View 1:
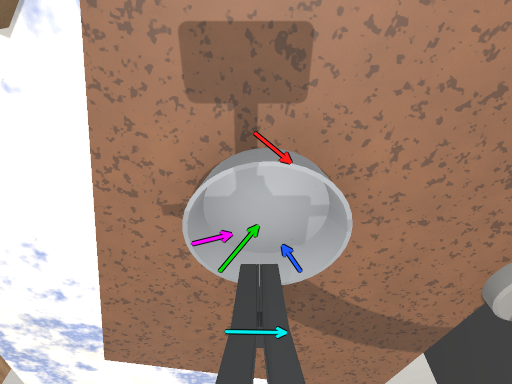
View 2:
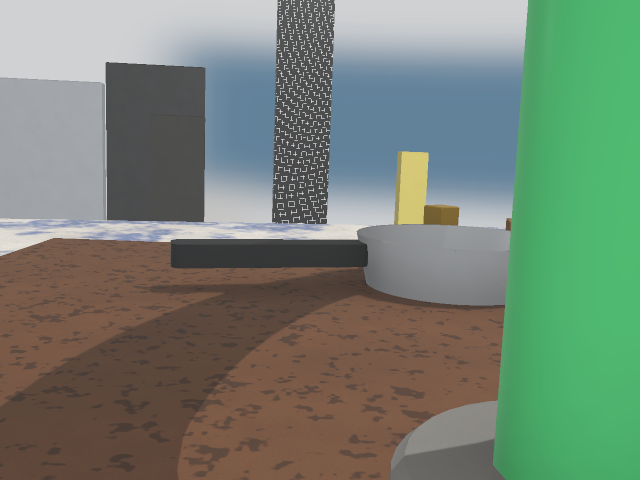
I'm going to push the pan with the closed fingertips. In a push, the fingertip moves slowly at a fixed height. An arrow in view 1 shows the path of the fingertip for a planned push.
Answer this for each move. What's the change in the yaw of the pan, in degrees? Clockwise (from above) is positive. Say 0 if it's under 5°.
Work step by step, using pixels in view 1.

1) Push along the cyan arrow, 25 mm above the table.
Center of mass: (265, 226)
Path: (226, 331) to (285, 332)
Looking along the push, its line passes 140 mm right of the center of mass.
Pushing on the right turns it counterclockwise.
Answer: -18
